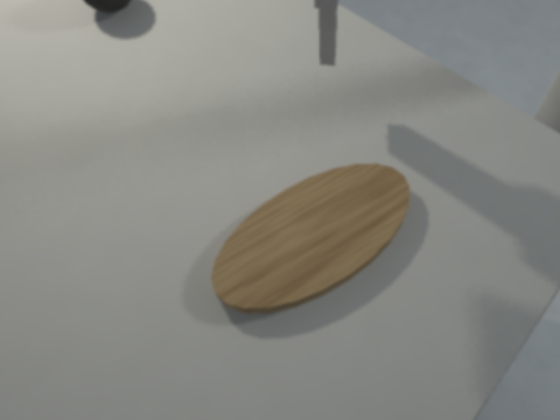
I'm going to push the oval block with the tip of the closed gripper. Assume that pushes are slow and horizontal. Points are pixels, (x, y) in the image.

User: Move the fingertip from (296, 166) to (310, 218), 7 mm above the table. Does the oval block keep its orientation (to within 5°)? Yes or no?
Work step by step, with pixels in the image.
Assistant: In the image, it goes mostly down.
The center of mass is at (315, 233).
The push's line passes through the center of mass.
Pushing down, through the center of mass, slides it with almost no turn.
Answer: Yes
